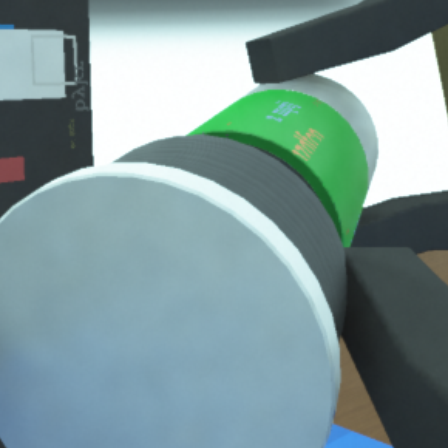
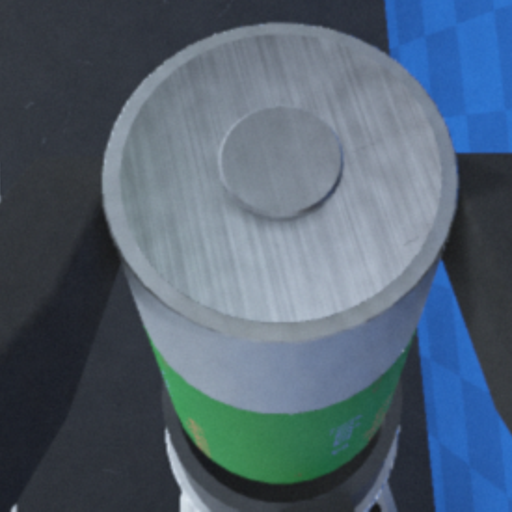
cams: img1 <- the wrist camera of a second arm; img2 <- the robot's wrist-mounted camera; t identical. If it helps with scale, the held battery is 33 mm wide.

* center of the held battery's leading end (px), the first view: [229, 240]
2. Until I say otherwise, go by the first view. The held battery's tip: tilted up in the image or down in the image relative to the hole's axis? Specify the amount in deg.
0 deg
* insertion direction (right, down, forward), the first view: [-0.33, 0.24, -0.91]
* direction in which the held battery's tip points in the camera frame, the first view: [-0.33, 0.24, -0.91]
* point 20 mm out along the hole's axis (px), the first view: [239, 227]
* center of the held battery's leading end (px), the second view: [282, 360]
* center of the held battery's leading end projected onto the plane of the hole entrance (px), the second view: [282, 386]
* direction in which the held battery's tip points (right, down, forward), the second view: [-0.02, 0.57, 0.82]
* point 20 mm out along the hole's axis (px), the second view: [282, 347]
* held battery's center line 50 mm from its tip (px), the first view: [291, 159]
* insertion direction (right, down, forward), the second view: [-0.02, 0.57, 0.82]
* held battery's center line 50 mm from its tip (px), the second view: [281, 214]
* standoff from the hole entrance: 13.9 mm
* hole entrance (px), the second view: [282, 386]
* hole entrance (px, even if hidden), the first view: [202, 275]
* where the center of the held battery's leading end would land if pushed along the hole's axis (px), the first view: [202, 275]
